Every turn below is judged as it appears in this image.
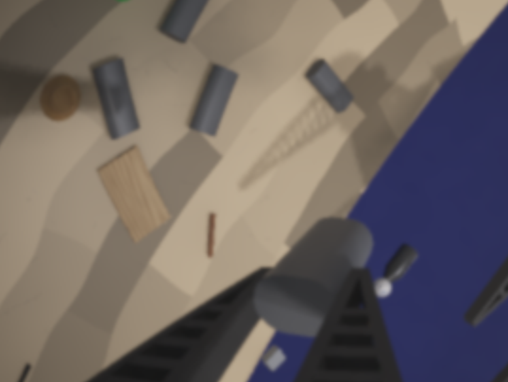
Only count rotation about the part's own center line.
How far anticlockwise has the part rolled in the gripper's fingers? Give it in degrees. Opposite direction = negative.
-7
